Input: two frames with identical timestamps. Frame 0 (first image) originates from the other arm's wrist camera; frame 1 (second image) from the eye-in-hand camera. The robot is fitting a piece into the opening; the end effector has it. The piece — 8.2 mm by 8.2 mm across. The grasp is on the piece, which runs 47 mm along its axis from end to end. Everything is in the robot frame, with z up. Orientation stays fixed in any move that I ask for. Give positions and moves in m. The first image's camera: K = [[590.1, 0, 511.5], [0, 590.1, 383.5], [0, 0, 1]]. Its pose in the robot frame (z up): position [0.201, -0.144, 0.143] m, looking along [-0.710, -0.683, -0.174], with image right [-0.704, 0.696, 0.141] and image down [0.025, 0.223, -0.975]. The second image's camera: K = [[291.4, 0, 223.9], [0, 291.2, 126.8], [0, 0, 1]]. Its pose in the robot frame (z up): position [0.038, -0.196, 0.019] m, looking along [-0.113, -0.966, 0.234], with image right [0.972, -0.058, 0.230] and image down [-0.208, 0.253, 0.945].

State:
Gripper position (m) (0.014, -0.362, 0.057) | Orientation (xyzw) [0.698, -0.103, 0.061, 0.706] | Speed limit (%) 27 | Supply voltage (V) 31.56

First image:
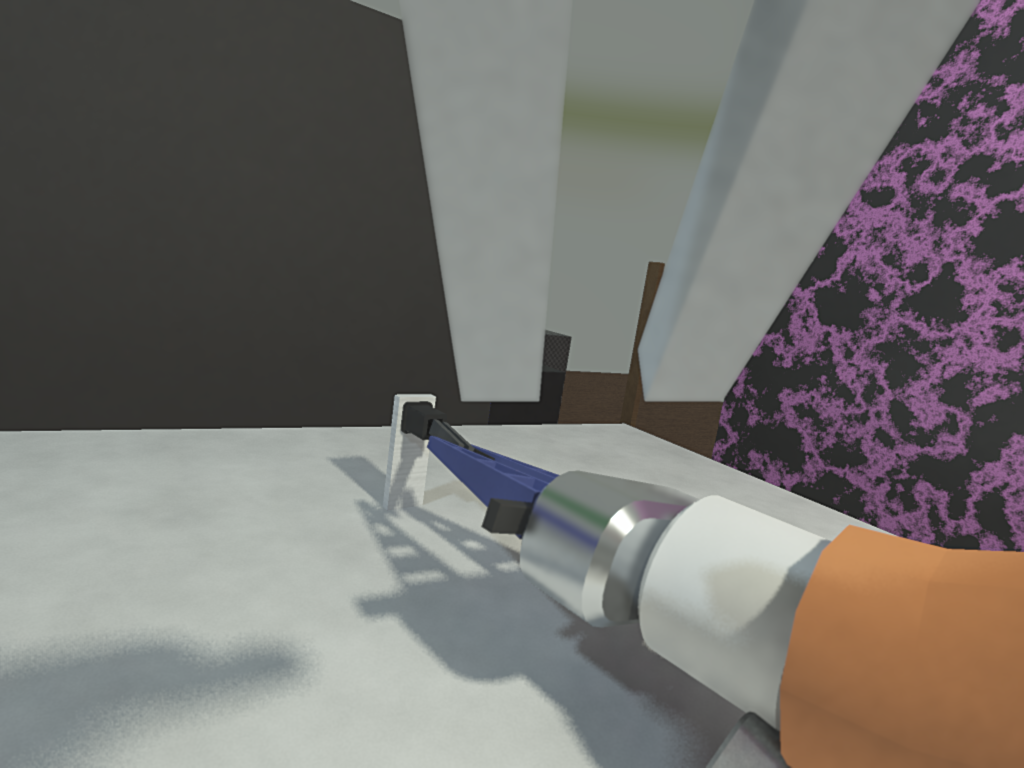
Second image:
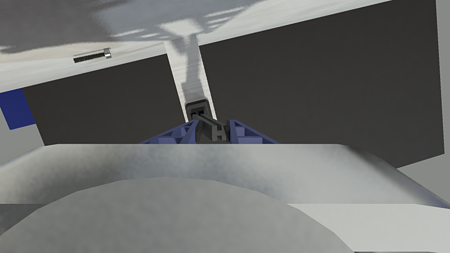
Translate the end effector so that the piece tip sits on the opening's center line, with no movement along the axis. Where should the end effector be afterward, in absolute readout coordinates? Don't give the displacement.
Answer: (0.014, -0.362, 0.056)
